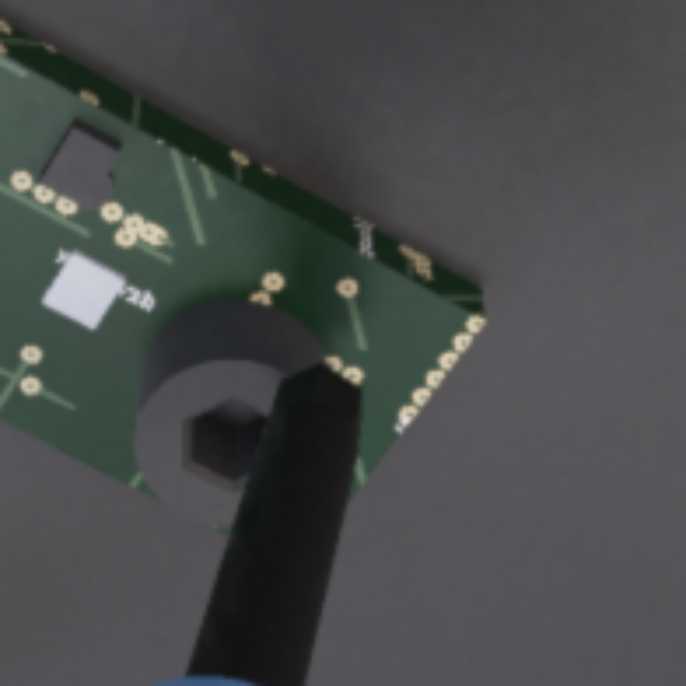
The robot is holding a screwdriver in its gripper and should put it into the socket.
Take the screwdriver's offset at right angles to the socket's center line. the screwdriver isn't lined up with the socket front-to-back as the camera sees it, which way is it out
forward, toward the camera
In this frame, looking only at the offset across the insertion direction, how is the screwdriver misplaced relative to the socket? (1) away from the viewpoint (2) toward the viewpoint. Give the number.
2
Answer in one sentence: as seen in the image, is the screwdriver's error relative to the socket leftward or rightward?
Its error is rightward.
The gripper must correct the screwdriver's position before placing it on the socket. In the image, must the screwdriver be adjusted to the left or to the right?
To the left
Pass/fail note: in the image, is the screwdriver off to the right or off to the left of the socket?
Off to the right
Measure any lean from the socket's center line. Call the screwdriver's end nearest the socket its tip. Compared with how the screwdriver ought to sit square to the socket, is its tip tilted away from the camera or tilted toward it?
Away from the camera
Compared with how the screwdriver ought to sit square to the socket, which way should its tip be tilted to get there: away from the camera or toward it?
Toward it
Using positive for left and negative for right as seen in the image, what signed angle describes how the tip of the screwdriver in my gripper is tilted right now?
-7°
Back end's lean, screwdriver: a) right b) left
b
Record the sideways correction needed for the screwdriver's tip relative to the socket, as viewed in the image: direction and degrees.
Left, 7°
